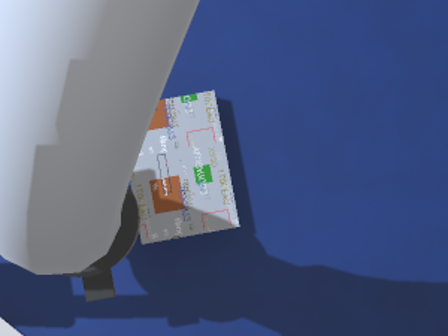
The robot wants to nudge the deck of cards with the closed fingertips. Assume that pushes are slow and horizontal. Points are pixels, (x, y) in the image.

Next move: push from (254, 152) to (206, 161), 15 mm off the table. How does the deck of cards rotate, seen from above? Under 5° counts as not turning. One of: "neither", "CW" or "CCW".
neither
